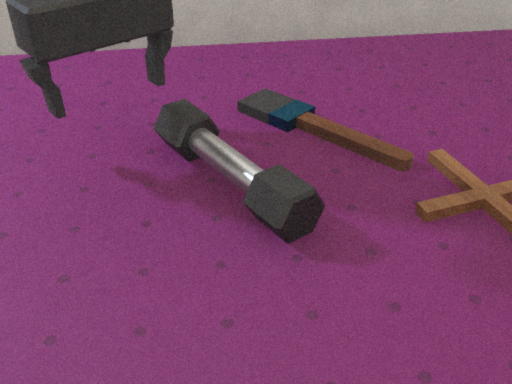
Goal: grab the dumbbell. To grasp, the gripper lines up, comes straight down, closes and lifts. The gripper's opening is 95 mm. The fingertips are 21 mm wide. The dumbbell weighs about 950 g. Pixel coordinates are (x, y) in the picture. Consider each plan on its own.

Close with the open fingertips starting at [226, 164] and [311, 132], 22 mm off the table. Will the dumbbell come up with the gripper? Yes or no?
No

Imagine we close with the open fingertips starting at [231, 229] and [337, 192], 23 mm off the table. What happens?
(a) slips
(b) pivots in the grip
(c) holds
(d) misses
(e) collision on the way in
a

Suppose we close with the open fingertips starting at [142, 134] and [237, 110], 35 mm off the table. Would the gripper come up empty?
Yes
